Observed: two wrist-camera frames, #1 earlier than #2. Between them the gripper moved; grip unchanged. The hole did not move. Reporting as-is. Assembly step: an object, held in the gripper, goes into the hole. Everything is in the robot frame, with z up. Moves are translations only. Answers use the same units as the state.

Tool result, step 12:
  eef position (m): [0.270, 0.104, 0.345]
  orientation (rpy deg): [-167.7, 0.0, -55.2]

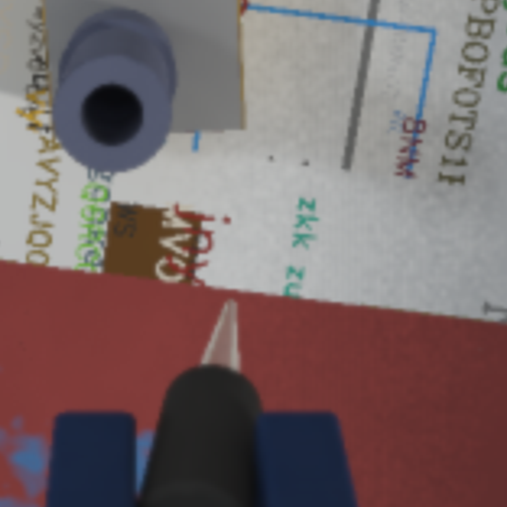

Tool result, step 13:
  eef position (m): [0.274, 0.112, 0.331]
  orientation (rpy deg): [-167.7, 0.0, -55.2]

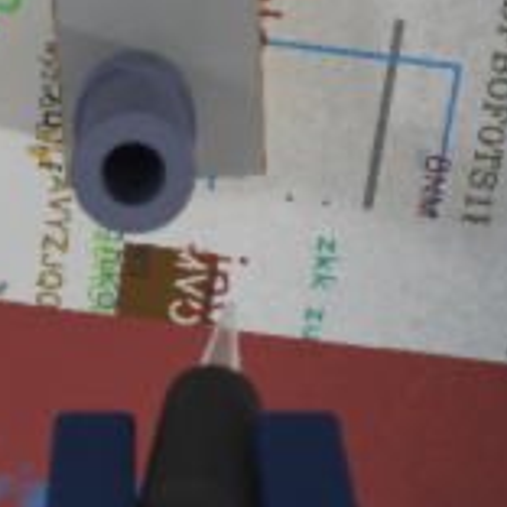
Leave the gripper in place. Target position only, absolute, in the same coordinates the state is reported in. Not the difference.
[0.274, 0.112, 0.331]

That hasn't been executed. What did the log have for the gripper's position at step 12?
[0.270, 0.104, 0.345]
